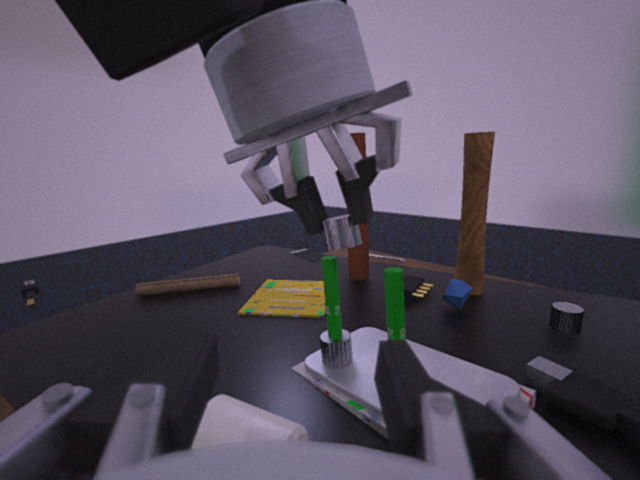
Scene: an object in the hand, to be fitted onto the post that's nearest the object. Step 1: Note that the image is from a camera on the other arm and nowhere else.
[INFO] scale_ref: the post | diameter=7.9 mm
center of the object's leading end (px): (345, 246)
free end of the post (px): (328, 257)
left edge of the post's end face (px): (321, 258)
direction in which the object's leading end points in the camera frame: [0.21, 0.97, 0.11]
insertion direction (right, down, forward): [0.08, 0.98, 0.18]
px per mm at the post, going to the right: 1.9
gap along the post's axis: 6.4 mm
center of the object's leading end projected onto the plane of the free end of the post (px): (346, 258)

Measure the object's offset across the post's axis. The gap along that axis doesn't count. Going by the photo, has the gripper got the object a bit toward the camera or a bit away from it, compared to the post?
A bit toward the camera, 4.7 mm.

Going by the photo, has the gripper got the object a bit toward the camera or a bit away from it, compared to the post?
A bit toward the camera, 4.7 mm.

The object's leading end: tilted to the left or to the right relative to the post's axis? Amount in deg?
right, 7°

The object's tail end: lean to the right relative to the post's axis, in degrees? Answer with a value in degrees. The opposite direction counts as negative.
-7
